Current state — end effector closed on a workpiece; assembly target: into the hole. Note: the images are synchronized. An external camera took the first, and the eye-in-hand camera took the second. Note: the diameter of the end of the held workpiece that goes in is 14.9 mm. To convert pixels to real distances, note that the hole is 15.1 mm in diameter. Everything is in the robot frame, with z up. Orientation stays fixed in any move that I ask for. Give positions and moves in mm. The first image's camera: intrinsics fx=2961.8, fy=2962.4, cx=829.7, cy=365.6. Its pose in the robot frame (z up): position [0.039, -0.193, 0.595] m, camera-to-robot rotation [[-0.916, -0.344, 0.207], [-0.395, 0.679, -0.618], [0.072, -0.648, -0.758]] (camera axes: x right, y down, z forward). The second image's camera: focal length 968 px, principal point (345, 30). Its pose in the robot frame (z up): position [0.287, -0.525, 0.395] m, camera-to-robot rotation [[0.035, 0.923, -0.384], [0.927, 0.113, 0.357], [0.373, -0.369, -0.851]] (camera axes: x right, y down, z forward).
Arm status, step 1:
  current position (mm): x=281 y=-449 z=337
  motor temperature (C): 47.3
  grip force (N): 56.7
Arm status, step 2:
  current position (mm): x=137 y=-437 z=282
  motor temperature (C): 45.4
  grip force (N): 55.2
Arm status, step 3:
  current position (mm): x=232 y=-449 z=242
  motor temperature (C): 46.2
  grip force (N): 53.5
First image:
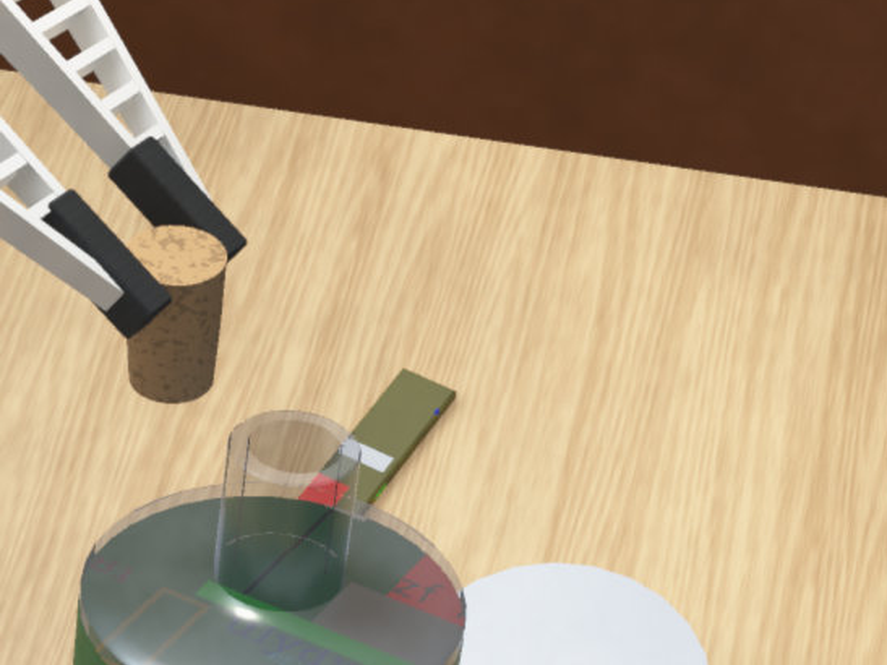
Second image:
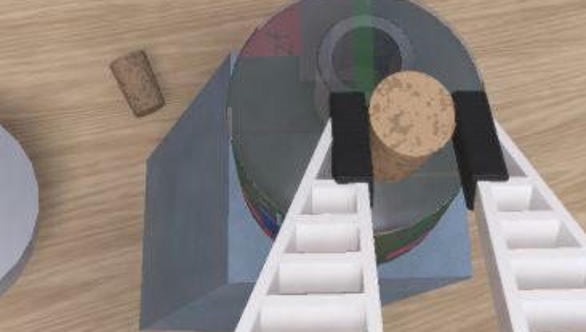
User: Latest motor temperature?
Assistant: 46.2 C
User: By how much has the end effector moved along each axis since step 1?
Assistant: x=-49 y=0 z=-95
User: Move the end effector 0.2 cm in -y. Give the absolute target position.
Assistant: x=232 y=-451 z=242
